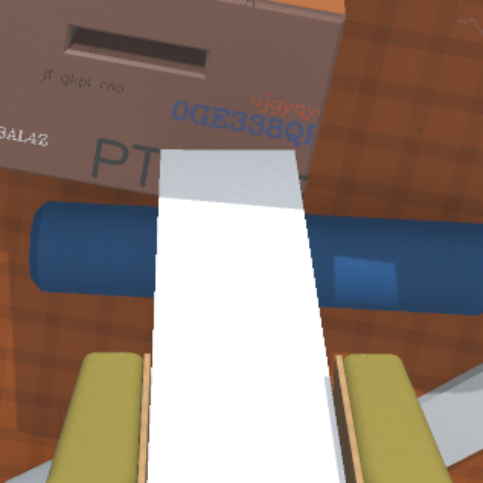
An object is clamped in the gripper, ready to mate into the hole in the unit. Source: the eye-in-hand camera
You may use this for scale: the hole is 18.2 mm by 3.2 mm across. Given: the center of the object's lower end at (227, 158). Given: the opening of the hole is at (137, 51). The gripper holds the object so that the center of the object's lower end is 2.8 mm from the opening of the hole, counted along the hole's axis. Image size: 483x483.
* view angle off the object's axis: 27°
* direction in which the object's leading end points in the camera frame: [0.00, -0.47, 0.88]
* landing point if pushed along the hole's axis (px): (228, 149)
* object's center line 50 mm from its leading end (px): (240, 384)

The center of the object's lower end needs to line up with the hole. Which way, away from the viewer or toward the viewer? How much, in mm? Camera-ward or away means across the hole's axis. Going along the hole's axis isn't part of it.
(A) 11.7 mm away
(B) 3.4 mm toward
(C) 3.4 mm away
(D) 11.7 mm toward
D

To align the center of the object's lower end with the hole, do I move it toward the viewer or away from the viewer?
toward

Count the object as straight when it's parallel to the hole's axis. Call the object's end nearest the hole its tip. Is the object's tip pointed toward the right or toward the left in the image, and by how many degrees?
Toward the left, 4°

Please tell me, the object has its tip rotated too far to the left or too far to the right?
Too far to the left.
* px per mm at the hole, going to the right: 7.6

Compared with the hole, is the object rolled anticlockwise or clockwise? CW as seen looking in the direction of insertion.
anticlockwise

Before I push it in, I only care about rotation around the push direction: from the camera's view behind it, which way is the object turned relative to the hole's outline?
Counterclockwise

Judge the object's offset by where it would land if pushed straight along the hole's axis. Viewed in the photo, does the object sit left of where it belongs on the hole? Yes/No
No

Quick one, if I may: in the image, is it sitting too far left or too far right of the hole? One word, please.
right
